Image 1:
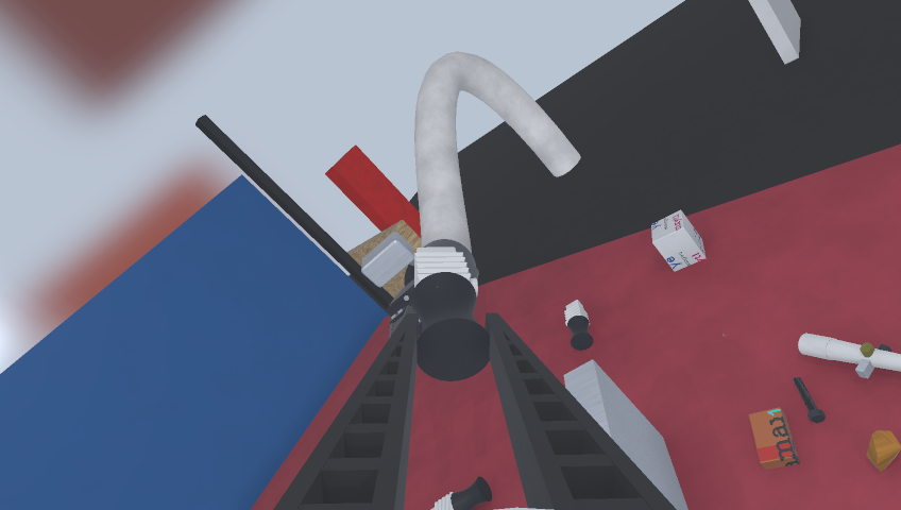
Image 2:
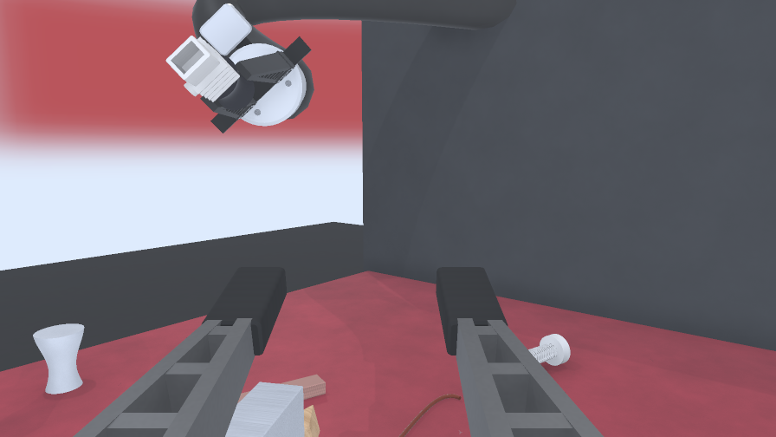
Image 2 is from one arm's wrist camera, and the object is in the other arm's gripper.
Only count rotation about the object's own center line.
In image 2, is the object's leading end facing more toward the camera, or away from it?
toward
